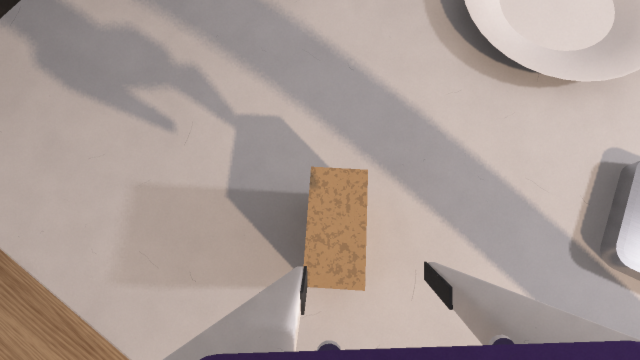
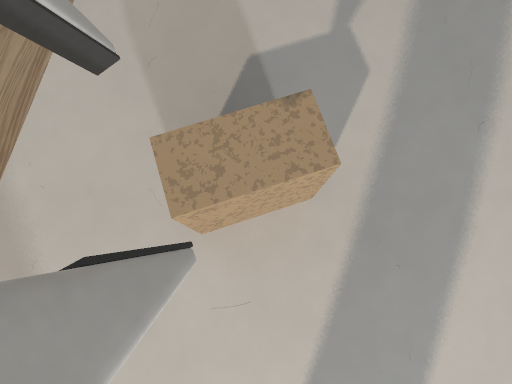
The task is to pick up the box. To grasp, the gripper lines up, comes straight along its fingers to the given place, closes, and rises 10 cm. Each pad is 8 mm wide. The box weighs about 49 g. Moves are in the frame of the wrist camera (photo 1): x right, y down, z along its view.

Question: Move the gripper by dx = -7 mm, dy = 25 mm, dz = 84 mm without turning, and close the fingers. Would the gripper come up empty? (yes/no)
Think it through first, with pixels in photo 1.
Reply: Open fingertips: (301, 277) and (375, 275)
Their height above the table: 39 mm
Way in: clear.
The fingers overlap it by 35 mm from their tips.
Width at the pads: 36 mm
Once gripped, the pads press on it head-on.
Weight: about 49 g
Center of mass: (335, 233)
The pads can hold that.
Answer: no

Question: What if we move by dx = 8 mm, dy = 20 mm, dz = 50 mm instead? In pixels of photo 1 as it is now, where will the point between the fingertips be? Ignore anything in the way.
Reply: (368, 283)

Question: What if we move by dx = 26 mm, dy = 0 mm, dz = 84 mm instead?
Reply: (387, 238)

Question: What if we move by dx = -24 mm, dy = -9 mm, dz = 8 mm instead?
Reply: (309, 248)

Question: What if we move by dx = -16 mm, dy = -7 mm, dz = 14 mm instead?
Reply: (327, 249)
